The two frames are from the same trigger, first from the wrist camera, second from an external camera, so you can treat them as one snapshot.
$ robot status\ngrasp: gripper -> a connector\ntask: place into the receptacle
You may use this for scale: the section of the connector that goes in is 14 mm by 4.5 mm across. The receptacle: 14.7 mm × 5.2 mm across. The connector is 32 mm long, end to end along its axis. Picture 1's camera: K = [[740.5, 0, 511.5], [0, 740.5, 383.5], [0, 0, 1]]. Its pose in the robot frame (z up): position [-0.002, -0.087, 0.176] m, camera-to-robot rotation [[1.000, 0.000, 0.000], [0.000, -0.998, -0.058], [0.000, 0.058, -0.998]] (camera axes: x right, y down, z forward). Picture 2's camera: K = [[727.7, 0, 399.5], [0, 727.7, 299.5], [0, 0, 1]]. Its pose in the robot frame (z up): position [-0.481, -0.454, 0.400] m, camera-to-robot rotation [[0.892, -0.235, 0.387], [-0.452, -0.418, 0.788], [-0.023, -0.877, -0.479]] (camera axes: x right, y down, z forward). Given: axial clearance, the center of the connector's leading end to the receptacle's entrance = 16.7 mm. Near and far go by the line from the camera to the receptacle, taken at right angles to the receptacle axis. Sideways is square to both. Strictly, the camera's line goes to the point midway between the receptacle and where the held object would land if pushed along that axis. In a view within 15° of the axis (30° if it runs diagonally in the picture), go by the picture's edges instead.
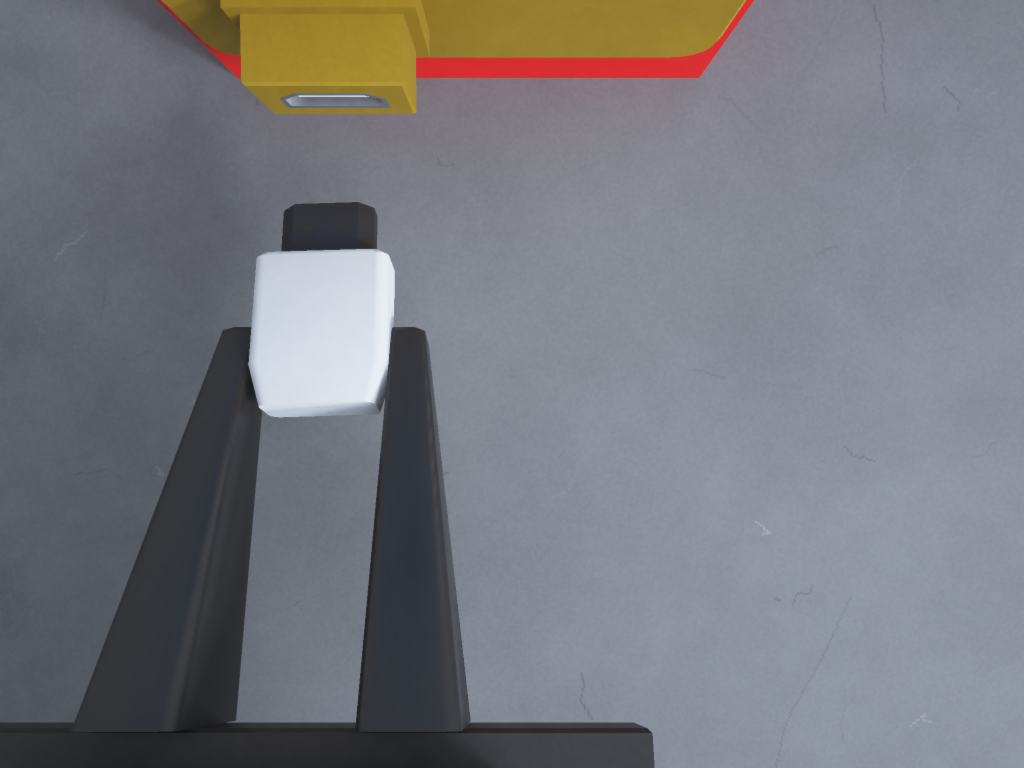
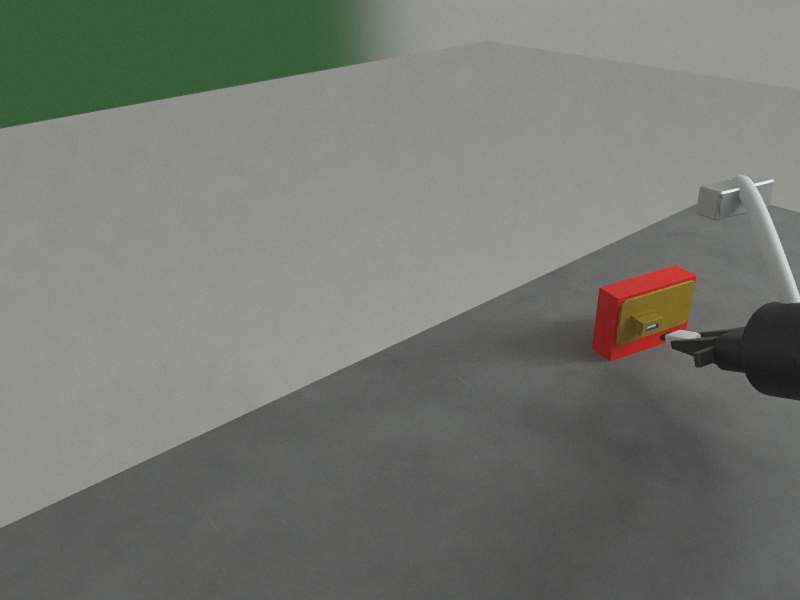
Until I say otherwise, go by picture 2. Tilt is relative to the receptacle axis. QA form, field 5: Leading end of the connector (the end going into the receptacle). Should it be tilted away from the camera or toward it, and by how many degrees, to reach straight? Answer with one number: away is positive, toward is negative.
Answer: -11°

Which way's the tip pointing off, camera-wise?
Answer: Away from the camera.

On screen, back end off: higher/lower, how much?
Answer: Higher, 17°

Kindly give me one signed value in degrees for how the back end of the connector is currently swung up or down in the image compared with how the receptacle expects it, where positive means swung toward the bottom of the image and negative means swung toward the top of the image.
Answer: -17°

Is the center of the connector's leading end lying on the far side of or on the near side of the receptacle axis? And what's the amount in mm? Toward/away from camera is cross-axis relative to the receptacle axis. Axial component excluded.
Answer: near side, 1 mm
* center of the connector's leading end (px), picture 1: (329, 209)
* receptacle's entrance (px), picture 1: (334, 100)
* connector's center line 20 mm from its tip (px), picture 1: (324, 330)
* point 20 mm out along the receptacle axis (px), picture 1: (336, 231)
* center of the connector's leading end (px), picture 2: (665, 335)
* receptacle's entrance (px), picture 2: (652, 327)
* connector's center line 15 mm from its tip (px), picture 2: (678, 337)
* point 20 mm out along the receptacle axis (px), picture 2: (668, 337)
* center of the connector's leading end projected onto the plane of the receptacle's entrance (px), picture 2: (651, 327)
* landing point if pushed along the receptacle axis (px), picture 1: (328, 100)

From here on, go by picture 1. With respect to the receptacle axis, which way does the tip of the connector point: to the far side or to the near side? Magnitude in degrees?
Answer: far side, 20 degrees

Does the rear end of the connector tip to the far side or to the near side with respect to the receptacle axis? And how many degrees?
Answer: near side, 20 degrees

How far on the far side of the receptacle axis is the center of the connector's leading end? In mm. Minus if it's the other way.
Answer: 0
